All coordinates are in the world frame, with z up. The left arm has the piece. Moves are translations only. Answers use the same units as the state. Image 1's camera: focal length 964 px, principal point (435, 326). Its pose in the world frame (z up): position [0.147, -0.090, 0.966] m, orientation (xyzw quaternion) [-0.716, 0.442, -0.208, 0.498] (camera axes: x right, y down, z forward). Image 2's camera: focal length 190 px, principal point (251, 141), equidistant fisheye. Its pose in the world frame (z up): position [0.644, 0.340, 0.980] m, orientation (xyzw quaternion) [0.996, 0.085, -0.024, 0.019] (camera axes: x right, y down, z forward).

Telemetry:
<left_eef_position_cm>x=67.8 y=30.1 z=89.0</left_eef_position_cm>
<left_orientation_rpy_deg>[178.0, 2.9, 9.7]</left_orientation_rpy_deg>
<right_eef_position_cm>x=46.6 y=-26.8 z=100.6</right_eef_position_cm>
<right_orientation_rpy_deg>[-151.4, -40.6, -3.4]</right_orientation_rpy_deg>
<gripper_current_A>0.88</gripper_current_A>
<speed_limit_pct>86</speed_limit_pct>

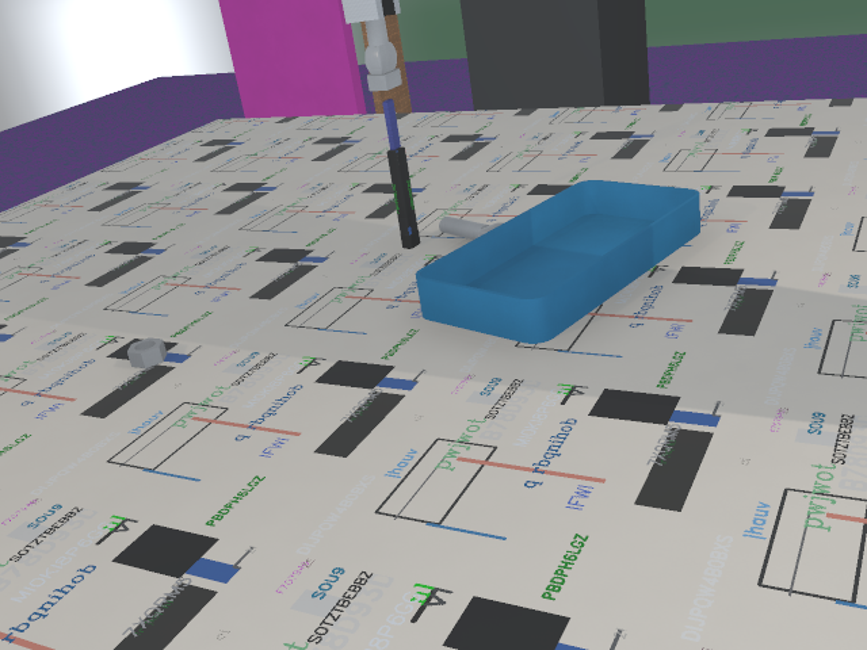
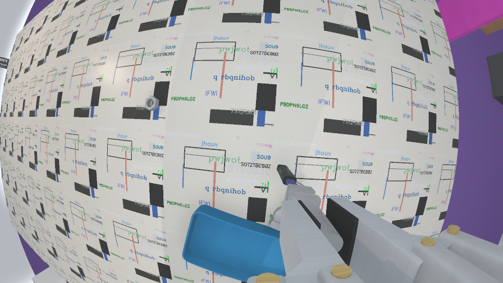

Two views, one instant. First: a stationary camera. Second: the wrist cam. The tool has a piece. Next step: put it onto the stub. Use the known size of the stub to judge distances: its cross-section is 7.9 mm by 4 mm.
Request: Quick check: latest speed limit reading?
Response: 86%

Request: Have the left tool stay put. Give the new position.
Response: x=67.8 y=30.1 z=89.0
